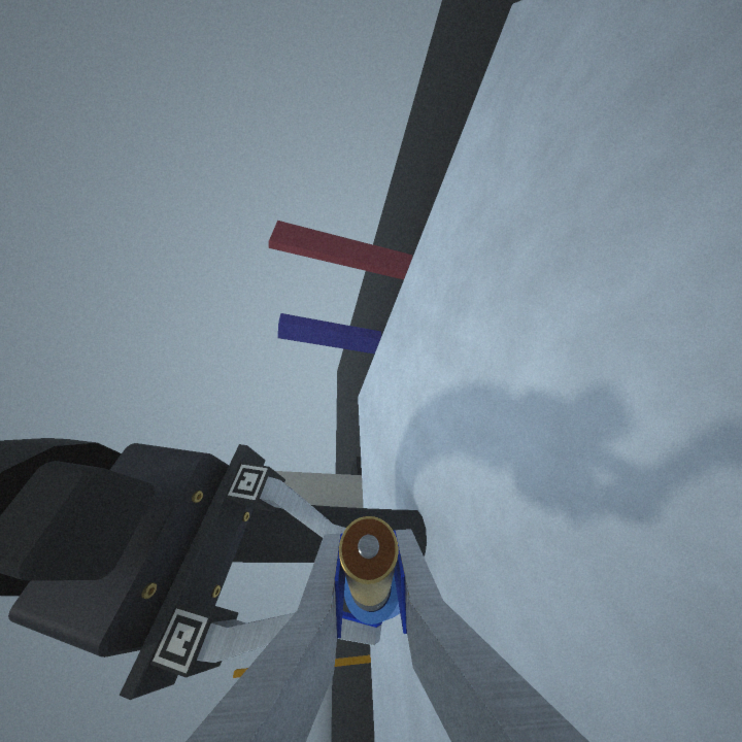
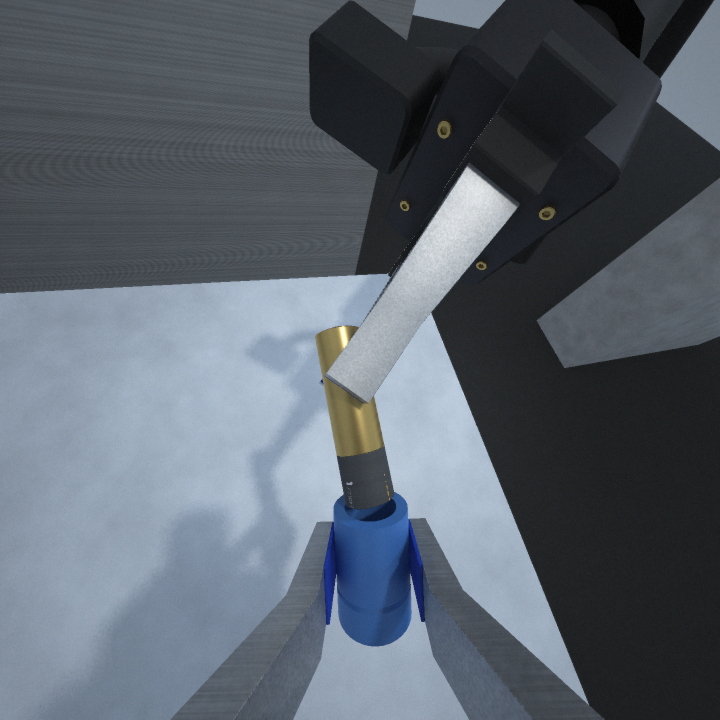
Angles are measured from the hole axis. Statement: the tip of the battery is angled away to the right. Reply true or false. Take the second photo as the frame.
true
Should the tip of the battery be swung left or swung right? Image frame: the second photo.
It should be swung left.
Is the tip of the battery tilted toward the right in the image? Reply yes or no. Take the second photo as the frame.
yes
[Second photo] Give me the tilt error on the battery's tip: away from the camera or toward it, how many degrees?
Toward the camera, 10°
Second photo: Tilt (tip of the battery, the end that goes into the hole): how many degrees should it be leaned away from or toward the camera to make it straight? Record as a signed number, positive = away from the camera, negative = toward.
10°
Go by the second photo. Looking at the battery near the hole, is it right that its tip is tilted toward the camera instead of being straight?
Yes
